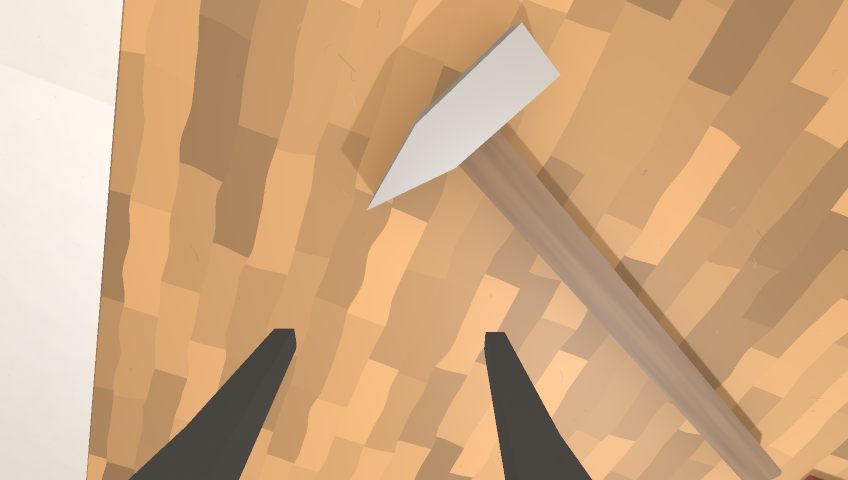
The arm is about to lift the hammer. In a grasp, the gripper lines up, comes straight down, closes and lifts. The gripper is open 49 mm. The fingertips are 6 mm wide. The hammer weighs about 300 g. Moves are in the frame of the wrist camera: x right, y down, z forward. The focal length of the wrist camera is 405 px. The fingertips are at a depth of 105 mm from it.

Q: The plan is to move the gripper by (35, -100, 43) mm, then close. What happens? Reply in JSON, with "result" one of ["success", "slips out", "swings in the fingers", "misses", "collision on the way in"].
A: {"result": "slips out"}

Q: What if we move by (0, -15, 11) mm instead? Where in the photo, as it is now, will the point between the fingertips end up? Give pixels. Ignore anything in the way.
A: (393, 276)

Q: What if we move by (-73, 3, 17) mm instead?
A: (153, 334)

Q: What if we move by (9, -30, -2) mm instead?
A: (423, 220)

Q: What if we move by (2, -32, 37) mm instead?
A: (403, 220)

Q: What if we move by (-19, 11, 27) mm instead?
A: (339, 352)

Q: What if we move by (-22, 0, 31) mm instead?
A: (332, 315)

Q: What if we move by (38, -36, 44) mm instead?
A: (503, 210)

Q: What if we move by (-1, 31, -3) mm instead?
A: (382, 467)
